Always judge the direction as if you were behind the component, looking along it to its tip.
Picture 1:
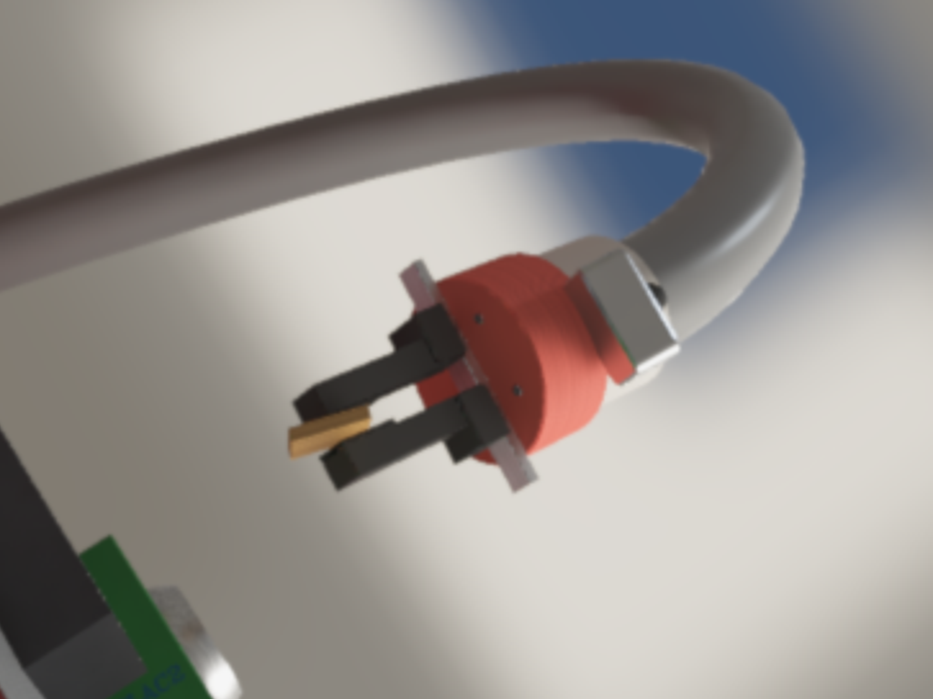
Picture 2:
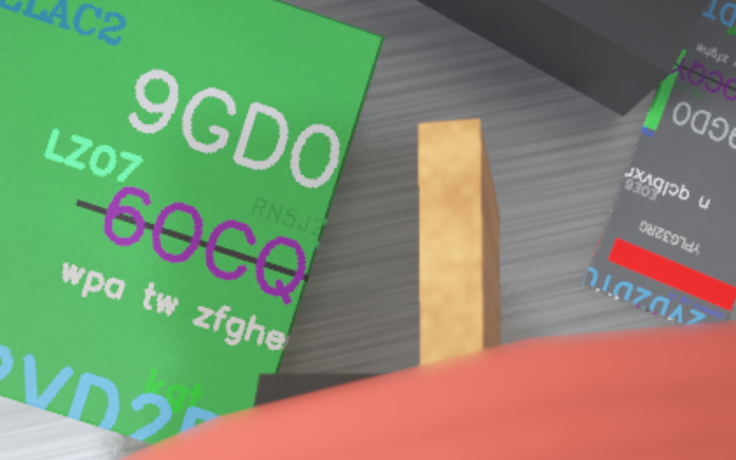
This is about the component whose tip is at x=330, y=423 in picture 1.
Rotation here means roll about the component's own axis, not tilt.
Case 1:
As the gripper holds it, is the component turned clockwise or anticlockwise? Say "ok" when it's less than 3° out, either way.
anticlockwise
